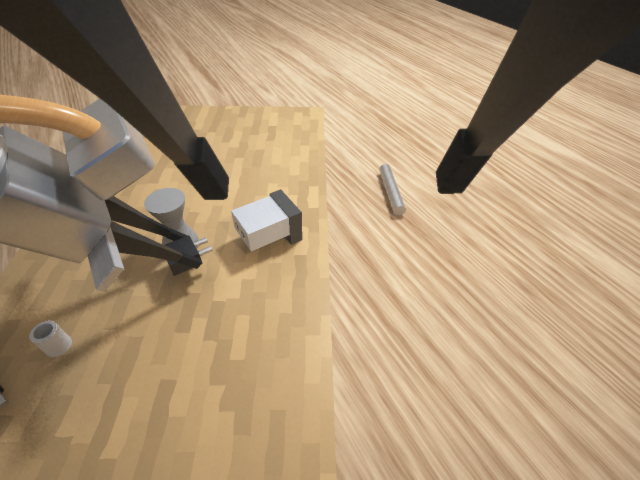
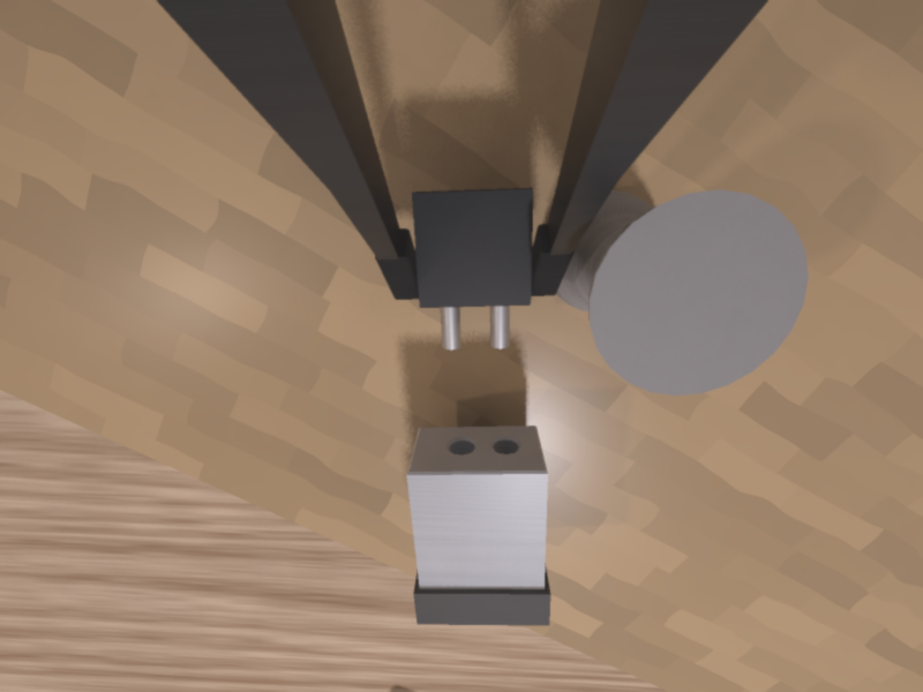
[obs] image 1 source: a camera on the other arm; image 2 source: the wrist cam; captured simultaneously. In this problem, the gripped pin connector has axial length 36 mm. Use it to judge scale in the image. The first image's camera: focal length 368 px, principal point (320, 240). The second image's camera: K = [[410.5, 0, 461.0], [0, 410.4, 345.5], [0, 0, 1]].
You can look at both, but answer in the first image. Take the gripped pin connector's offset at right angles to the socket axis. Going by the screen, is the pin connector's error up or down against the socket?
The error is down on the screen.
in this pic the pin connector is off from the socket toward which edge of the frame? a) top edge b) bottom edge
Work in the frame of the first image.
b
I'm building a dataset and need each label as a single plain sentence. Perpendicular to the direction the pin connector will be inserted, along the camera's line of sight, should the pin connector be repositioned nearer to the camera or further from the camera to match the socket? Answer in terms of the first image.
It should be repositioned further from the camera.
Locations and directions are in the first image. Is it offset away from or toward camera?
Toward
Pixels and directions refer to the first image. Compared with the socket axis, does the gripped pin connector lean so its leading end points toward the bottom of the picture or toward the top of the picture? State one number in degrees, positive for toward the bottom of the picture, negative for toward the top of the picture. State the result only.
0
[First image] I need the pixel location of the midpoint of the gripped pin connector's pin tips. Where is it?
(209, 244)
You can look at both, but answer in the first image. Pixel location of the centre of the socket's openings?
(239, 230)
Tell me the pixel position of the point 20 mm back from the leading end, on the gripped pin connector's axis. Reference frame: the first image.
(186, 253)
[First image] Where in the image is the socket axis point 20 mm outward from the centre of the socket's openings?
(218, 239)
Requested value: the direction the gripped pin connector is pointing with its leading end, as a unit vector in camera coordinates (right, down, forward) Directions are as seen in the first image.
[0.85, -0.38, 0.37]
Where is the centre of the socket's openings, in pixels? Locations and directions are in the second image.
(483, 445)
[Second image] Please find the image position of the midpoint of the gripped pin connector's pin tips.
(475, 345)
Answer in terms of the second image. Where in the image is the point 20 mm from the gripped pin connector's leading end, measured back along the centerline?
(474, 265)
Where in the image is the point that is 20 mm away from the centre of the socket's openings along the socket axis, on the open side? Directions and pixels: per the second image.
(481, 379)
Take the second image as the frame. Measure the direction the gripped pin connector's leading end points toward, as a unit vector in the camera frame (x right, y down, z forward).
[0.03, 0.94, 0.34]
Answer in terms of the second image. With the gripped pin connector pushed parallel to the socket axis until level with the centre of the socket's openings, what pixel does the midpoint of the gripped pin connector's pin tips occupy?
(479, 445)
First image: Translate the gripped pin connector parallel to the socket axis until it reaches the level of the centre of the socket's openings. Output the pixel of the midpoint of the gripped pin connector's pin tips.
(240, 231)
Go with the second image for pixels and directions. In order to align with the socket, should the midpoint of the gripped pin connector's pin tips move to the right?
yes
